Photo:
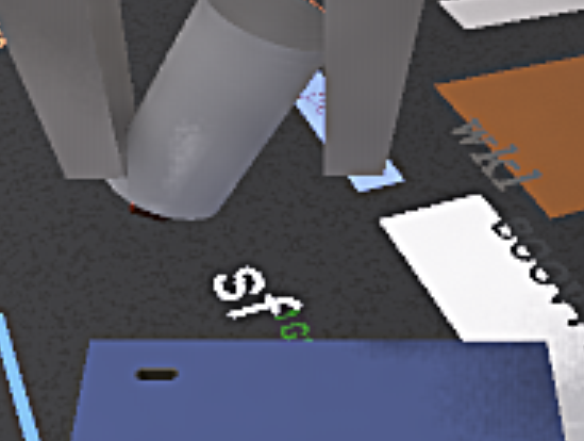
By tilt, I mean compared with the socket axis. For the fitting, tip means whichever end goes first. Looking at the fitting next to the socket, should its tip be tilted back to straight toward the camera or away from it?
Its tip should be tilted back toward the camera.
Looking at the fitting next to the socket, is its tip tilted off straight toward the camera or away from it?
Its tip is tilted off away from the camera.
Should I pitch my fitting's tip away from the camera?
No.
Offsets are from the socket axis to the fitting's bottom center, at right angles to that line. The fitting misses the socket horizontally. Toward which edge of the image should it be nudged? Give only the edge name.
left
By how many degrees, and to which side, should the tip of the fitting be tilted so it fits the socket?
23° to the right
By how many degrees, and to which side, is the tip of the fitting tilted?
23° to the left
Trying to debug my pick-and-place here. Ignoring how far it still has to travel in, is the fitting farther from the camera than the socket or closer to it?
Closer
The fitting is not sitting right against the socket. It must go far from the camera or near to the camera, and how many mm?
Far from the camera, by 1 mm.
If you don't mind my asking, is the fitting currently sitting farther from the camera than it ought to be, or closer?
closer
